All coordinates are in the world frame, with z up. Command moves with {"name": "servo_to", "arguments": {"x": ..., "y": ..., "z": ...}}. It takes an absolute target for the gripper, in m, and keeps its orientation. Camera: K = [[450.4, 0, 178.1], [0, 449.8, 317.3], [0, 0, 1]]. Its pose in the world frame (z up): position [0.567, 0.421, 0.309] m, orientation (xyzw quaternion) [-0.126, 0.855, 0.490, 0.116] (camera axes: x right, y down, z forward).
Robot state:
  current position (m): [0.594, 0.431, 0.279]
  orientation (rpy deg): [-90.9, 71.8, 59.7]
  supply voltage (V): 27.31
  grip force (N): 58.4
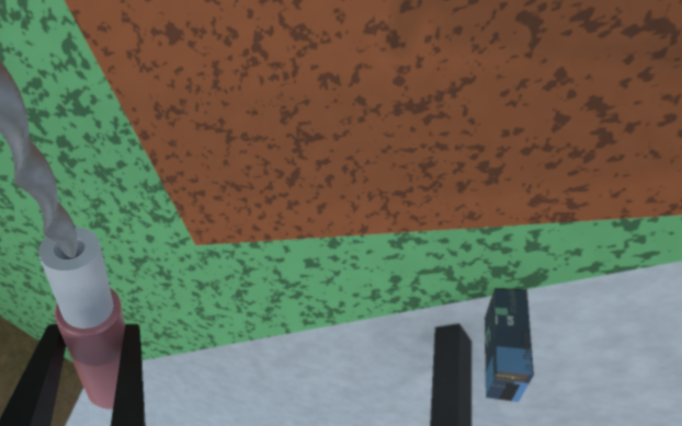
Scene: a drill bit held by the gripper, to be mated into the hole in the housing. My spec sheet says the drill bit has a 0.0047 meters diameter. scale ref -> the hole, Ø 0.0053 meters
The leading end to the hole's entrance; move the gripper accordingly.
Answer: {"name": "servo_to", "arguments": {"x": 0.595, "y": 0.435, "z": 0.277}}
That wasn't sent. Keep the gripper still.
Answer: {"name": "servo_to", "arguments": {"x": 0.594, "y": 0.431, "z": 0.279}}
